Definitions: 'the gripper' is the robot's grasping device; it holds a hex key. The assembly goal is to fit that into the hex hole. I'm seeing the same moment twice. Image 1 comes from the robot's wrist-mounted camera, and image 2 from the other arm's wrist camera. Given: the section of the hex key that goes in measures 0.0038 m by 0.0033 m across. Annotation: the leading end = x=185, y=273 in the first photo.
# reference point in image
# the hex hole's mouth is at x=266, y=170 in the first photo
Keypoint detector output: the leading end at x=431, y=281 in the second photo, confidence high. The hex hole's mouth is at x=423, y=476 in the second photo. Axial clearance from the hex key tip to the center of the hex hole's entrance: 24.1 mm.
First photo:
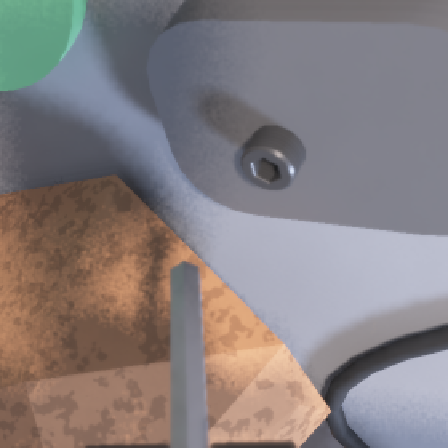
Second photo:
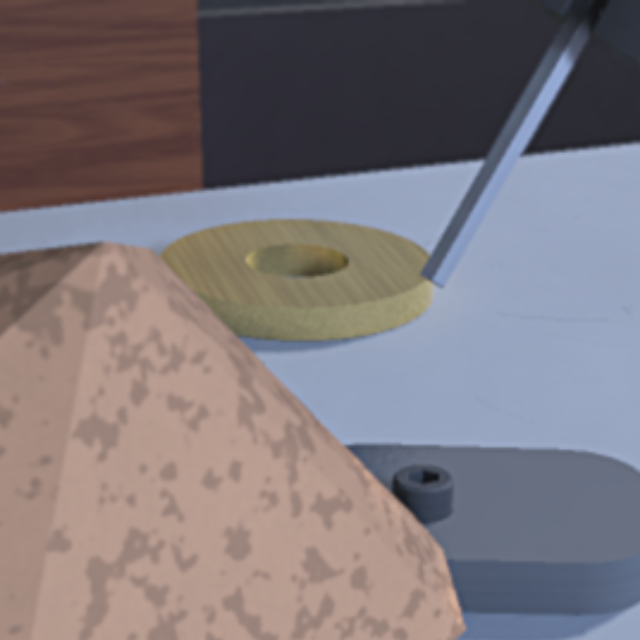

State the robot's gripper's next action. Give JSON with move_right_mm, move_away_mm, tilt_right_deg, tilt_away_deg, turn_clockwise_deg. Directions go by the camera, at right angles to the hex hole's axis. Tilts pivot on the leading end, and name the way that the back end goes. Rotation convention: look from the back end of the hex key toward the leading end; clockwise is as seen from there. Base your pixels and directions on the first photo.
{"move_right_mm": 2.7, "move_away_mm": 4.6, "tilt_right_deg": -16, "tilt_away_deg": 28, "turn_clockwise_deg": -5}
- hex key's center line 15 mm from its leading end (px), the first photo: x=187, y=347
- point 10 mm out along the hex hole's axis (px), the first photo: x=238, y=222
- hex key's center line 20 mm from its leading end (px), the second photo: x=514, y=137
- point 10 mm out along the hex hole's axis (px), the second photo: x=425, y=403
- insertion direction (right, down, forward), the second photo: [-0.05, 0.88, 0.48]
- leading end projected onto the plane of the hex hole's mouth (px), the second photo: x=425, y=458
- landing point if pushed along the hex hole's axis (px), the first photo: x=260, y=139
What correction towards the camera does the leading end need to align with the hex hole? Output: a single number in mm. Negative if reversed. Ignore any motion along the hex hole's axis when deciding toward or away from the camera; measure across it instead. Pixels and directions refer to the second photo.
5.3
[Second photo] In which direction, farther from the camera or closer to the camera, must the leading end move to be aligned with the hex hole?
closer
